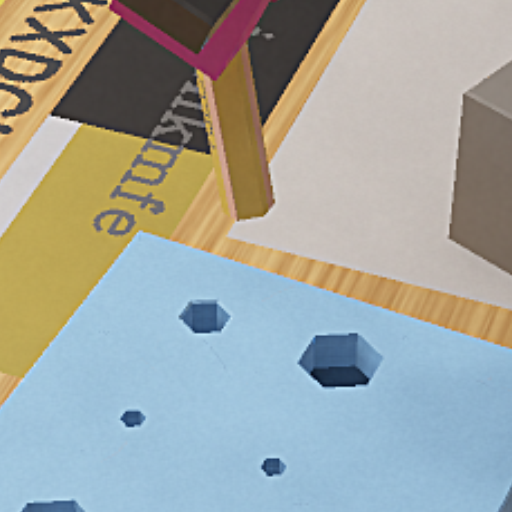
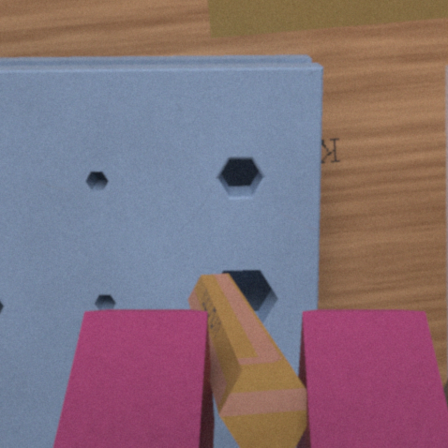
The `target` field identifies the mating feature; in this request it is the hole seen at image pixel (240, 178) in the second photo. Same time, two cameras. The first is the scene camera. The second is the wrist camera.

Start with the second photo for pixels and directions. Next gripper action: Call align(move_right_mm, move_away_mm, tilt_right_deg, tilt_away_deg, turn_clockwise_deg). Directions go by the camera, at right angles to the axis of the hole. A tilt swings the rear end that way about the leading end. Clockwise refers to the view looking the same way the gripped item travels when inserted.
align(5.6, -10.0, -6, 13, 0)
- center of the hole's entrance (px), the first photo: (206, 316)
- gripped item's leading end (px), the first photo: (248, 207)
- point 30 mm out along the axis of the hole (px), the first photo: (204, 179)
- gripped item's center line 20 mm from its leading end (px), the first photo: (227, 93)
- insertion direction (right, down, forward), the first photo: [-0.03, 0.70, 0.71]
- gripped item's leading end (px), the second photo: (215, 297)
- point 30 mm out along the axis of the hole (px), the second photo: (247, 229)
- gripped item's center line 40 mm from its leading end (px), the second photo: (252, 377)
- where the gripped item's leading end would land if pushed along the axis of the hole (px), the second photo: (214, 229)
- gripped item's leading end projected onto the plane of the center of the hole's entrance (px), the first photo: (247, 352)

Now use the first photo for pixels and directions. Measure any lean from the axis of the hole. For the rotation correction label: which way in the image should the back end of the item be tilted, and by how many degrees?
Right, 10°

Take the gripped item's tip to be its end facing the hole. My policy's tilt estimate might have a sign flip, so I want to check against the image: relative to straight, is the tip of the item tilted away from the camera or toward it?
The tip is tilted toward the camera.

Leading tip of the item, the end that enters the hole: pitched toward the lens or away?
Toward the lens
